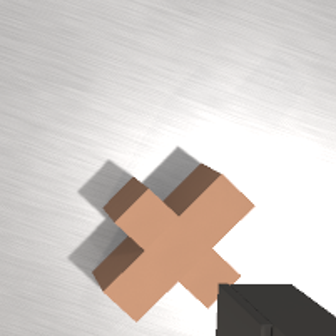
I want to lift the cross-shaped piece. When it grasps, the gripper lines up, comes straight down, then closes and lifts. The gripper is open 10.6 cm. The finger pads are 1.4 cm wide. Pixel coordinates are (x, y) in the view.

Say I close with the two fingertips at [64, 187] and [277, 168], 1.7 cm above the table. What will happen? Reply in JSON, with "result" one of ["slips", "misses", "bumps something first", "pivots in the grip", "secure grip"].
{"result": "slips"}
